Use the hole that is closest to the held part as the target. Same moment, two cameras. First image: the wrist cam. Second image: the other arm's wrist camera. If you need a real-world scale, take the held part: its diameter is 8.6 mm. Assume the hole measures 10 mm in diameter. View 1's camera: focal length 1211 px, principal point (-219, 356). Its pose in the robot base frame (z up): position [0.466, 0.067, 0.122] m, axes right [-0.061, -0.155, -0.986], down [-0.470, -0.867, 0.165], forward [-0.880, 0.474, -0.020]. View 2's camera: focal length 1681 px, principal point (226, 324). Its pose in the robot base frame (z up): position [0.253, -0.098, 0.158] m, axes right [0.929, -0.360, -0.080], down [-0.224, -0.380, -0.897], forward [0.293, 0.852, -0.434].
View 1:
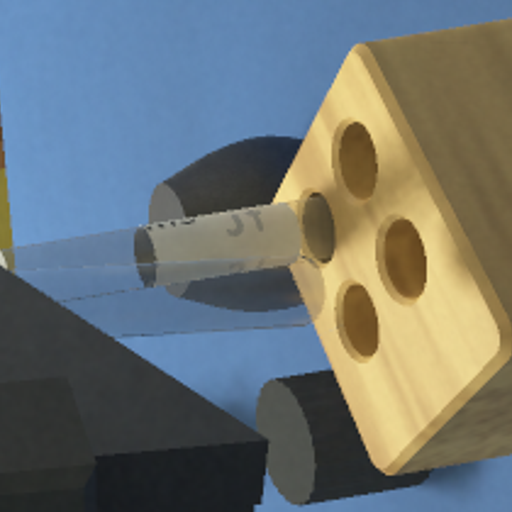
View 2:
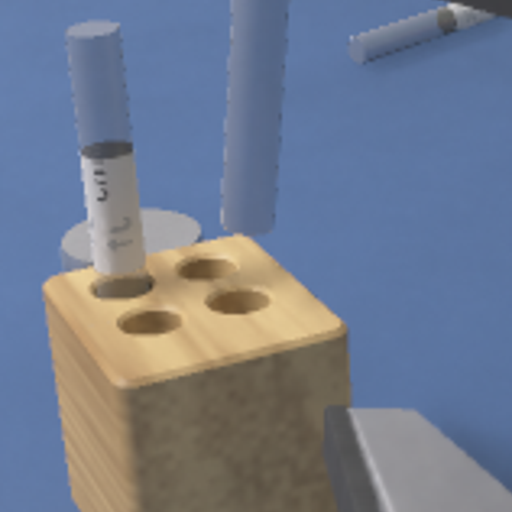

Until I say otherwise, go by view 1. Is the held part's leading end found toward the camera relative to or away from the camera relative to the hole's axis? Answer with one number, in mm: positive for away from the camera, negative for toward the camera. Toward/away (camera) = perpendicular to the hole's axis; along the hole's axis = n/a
-2.5
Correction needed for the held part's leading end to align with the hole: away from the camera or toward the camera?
away
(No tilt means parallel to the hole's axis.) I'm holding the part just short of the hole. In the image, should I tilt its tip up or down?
Up
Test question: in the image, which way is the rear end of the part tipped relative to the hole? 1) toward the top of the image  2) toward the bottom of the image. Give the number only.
1
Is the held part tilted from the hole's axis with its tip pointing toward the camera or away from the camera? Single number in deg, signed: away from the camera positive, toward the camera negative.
7
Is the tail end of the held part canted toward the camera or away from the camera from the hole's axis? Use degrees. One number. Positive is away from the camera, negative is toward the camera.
-7
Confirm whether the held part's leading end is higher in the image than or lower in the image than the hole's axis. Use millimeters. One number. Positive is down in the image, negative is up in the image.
1.8
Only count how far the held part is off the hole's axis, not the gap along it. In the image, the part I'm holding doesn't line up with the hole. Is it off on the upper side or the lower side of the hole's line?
lower
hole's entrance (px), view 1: (400, 260)
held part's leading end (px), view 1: (306, 290)
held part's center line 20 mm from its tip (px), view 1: (149, 299)
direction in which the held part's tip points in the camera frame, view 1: [0.99, -0.06, 0.14]
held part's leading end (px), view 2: (247, 228)
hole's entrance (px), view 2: (239, 299)
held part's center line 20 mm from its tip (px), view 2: (254, 104)
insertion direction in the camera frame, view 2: [0.08, 0.90, 0.43]
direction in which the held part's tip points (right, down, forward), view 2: [-0.05, 0.93, 0.35]
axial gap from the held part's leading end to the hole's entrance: 13.2 mm
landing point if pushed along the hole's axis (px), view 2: (253, 303)
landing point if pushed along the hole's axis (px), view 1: (413, 272)
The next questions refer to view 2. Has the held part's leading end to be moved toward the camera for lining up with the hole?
no
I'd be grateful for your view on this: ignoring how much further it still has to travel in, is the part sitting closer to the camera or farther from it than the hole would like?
closer
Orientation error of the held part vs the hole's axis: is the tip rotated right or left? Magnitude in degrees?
8° left
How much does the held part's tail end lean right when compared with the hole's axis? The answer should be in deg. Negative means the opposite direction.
8
